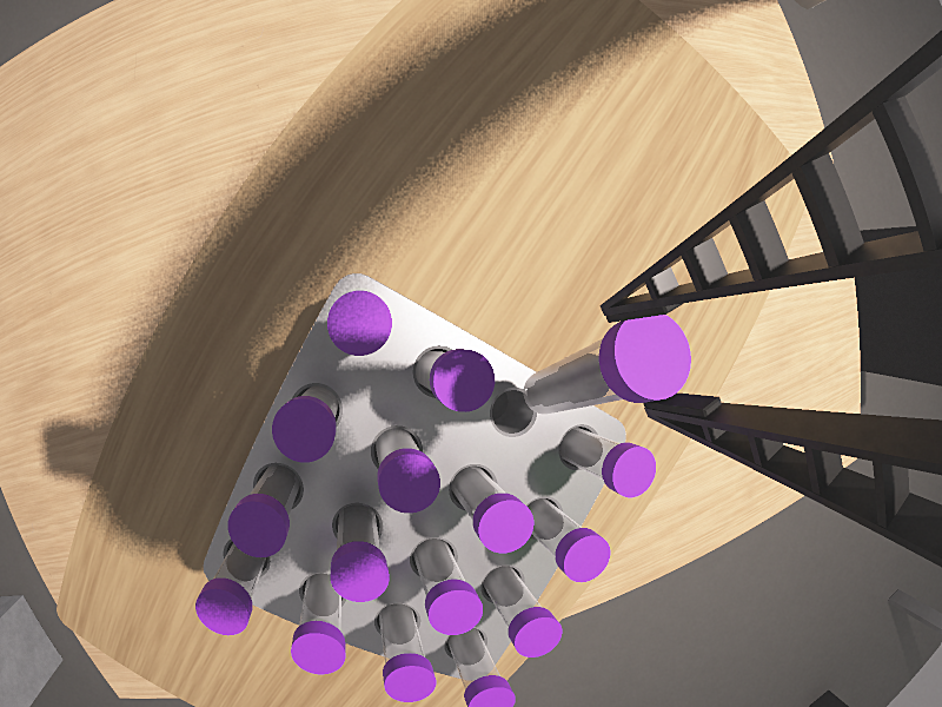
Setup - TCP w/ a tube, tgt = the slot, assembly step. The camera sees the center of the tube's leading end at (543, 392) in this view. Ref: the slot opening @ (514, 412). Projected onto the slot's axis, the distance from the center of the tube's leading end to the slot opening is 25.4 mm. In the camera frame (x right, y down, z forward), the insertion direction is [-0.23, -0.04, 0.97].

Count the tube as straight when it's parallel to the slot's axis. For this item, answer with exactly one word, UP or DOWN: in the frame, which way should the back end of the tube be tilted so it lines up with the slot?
DOWN
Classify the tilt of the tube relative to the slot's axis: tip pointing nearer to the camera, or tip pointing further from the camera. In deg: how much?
9° further
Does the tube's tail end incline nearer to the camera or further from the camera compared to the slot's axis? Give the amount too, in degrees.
9° nearer
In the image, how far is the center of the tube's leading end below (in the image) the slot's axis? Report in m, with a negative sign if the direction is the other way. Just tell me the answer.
-0.0123
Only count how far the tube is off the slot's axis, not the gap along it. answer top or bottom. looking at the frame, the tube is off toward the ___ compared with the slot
top
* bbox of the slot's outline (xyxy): [493, 390, 534, 434]
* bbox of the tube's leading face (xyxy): [524, 373, 561, 412]
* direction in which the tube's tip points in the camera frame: [-0.14, 0.16, 0.98]
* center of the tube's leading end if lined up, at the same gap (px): (534, 421)
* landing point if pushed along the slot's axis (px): (522, 387)
